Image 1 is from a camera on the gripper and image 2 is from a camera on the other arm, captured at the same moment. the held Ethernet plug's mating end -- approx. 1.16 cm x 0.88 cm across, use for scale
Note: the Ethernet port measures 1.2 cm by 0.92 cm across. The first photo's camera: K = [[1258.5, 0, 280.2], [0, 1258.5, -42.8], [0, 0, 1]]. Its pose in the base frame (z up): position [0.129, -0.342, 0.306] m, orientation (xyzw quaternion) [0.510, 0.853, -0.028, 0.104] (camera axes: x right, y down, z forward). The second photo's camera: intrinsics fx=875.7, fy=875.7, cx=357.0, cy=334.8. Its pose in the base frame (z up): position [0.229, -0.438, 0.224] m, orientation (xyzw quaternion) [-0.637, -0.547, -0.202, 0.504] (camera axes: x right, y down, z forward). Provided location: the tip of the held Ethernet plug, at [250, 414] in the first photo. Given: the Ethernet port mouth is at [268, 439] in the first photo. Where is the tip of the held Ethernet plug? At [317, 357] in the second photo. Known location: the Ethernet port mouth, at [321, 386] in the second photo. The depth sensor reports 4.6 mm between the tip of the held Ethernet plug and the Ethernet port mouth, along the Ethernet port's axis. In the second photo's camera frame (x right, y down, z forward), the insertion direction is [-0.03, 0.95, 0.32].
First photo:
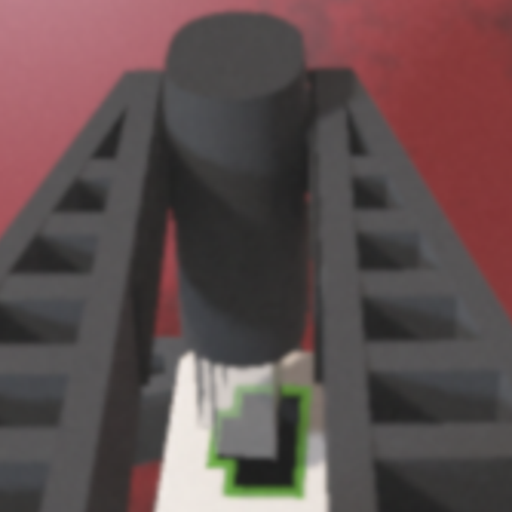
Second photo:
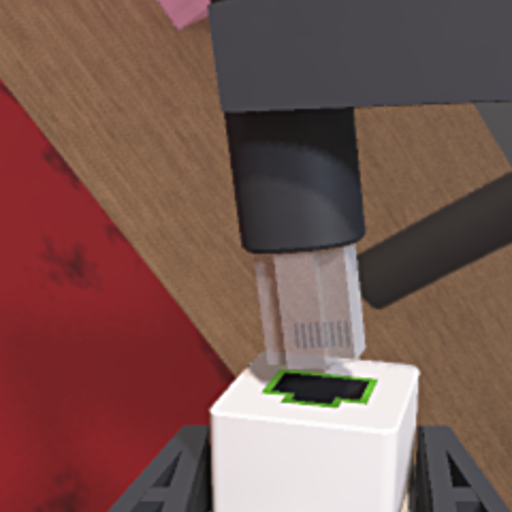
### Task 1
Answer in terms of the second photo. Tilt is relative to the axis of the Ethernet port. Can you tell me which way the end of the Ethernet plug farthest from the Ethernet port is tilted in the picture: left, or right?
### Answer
Left
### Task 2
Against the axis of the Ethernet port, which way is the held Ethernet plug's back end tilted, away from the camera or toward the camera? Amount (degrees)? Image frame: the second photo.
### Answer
away, 5 degrees
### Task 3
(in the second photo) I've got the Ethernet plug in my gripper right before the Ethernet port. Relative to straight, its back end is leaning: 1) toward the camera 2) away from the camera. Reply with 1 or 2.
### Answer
2
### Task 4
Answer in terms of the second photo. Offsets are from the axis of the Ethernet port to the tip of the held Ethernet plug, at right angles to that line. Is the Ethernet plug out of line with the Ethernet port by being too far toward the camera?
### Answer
Yes
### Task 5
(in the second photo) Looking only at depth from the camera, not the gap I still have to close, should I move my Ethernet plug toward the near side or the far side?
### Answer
Toward the far side.
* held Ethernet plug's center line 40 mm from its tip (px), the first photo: [238, 126]
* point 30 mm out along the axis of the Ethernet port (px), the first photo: [239, 269]
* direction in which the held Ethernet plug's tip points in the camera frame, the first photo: [0.02, 0.88, 0.48]
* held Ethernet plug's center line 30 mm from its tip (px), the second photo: [290, 123]
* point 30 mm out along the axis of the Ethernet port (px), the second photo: [325, 160]
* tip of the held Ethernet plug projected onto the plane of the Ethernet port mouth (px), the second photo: [317, 390]
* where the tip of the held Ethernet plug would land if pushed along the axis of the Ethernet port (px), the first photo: [254, 438]
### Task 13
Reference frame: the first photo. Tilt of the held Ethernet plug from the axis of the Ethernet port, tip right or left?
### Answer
left
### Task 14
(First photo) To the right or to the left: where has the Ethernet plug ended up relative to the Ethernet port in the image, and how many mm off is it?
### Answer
To the left, 1.5 mm
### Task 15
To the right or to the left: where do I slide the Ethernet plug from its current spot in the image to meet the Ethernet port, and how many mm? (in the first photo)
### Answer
To the right, 1.5 mm
